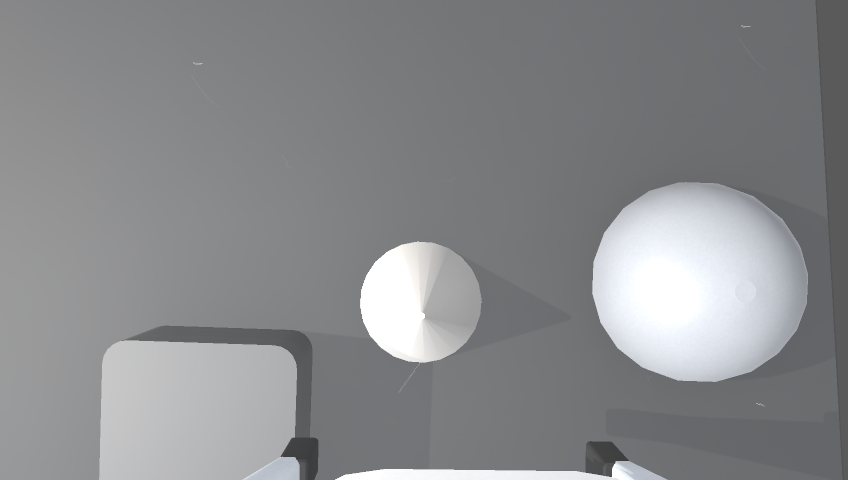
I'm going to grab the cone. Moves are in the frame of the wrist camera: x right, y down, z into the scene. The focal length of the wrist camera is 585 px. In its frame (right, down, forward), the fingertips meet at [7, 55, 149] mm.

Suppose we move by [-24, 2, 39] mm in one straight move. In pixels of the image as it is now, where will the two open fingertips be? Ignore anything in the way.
[264, 415] and [476, 418]

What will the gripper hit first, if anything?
The bar of soap
